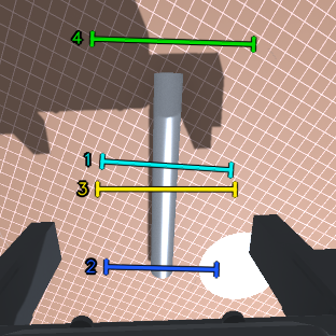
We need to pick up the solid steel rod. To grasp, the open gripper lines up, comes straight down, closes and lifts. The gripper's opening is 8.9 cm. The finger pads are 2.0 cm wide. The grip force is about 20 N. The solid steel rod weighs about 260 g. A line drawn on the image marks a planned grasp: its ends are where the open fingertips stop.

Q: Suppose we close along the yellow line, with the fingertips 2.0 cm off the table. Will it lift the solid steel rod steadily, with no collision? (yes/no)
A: no
